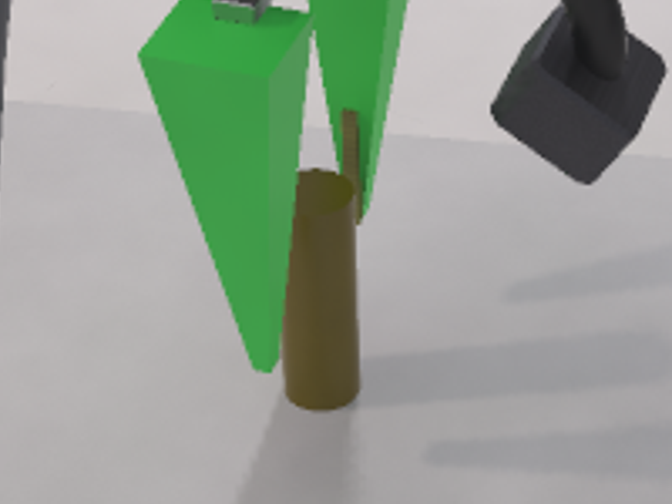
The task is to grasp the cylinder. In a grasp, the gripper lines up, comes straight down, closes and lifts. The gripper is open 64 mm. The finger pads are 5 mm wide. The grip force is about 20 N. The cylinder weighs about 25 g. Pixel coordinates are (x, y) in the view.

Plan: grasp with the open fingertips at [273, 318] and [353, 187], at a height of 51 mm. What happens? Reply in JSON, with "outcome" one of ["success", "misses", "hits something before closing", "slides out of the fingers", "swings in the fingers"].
{"outcome": "success"}
